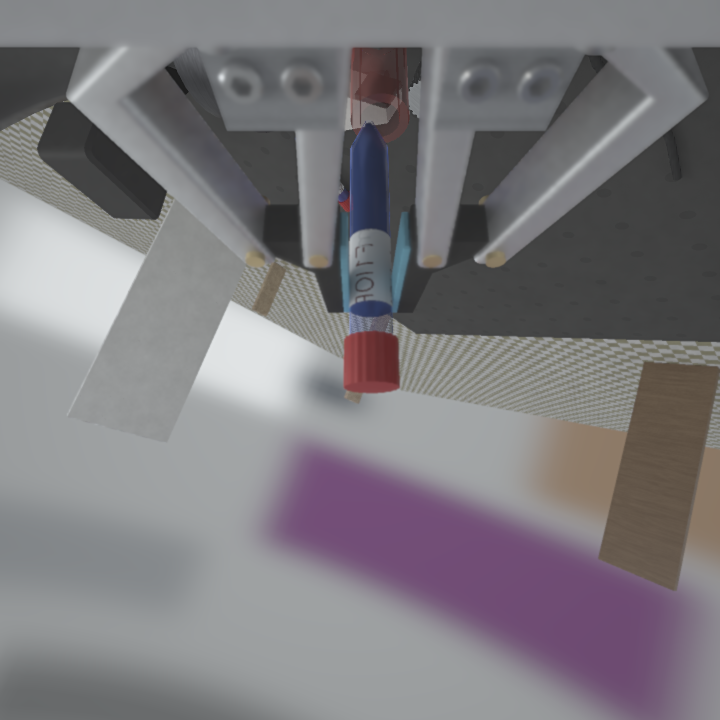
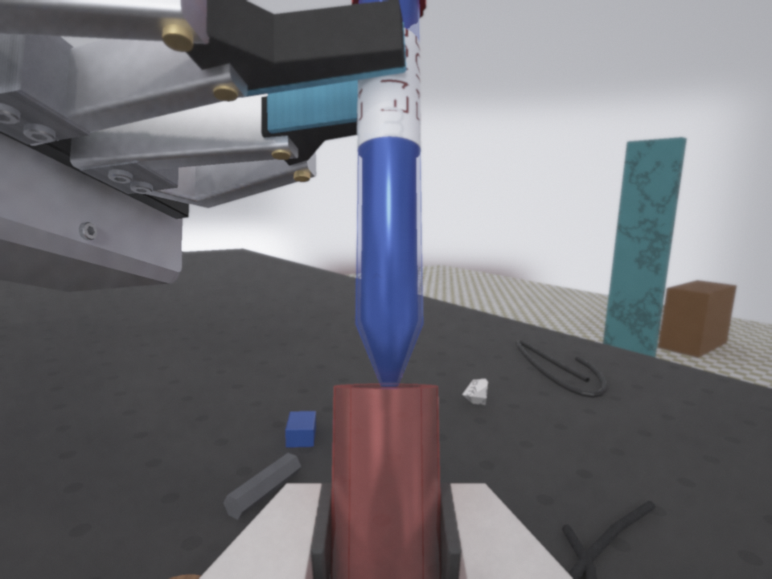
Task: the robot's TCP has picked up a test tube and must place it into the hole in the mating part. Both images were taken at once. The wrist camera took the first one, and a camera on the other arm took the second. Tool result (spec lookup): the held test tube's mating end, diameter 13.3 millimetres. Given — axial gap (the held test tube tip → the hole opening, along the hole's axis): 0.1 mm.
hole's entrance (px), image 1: (379,120)
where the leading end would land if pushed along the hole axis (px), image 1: (368,123)
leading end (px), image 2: (389,386)
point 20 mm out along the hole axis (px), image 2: (385,287)
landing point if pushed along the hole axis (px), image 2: (389,387)
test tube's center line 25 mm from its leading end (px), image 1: (369,182)
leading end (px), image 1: (368,123)
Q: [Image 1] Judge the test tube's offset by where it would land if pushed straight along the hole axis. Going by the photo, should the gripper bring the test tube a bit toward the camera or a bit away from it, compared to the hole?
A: A bit toward the camera, 1.2 mm.
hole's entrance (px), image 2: (385,386)
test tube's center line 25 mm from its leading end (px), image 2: (389,259)
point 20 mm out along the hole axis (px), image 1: (380,166)
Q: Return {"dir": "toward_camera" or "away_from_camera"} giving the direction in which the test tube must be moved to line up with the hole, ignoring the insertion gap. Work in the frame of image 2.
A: {"dir": "away_from_camera"}
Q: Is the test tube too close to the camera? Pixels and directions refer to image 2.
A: Yes.
